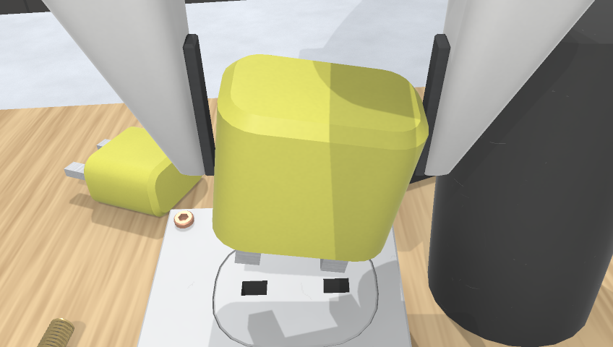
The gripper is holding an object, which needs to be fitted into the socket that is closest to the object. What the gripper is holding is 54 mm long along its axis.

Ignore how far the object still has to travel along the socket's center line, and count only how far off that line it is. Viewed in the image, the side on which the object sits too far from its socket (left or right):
Left
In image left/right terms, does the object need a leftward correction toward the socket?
No
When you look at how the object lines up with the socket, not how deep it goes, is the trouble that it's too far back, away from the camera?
Yes
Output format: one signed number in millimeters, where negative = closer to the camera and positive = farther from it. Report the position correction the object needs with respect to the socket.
-1.4
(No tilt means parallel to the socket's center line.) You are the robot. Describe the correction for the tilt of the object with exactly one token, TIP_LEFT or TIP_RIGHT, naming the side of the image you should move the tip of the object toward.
TIP_RIGHT
